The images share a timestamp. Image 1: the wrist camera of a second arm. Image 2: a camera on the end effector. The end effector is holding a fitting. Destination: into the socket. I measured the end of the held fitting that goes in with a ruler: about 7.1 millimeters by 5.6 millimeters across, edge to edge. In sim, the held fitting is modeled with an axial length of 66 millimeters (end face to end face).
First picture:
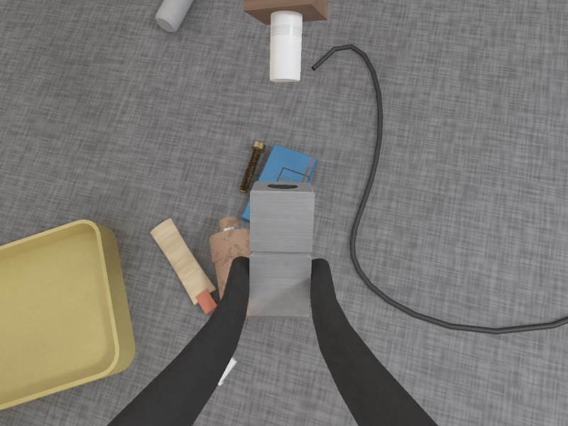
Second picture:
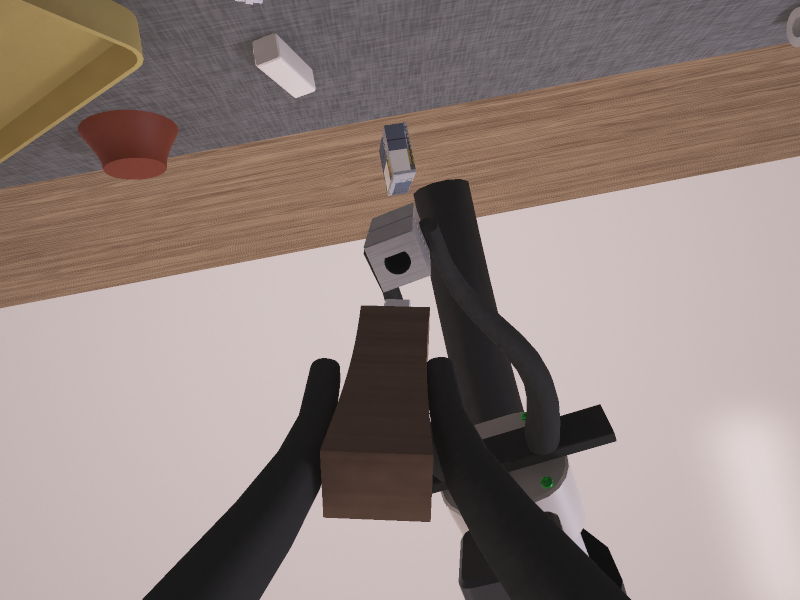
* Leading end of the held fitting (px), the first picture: [284, 80]
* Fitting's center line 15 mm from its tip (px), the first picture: [286, 10]
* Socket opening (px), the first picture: [282, 186]

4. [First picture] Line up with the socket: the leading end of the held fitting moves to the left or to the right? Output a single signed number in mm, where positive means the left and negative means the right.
-0.1
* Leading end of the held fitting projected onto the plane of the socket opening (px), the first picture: [282, 188]
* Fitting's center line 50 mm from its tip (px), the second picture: [384, 421]

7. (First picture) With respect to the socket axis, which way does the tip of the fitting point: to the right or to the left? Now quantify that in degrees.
0°
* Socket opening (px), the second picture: [397, 261]

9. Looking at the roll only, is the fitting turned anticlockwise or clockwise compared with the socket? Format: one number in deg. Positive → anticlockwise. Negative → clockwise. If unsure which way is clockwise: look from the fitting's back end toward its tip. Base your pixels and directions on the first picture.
-23

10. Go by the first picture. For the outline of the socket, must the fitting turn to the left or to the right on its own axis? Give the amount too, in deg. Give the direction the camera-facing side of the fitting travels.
Right, 23°

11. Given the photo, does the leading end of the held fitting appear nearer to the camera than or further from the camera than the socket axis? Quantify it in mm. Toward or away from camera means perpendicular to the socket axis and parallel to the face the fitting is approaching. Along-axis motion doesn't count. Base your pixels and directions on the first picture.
Nearer, 3.0 mm

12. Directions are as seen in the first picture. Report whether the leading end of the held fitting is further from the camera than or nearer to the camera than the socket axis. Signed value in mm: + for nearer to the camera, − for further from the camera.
3.0
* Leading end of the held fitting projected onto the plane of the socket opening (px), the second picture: [401, 271]
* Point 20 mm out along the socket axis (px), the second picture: [394, 287]
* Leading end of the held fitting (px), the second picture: [397, 306]

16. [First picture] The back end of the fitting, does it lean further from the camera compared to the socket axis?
Yes

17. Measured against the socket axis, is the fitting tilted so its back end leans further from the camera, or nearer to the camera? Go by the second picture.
Nearer
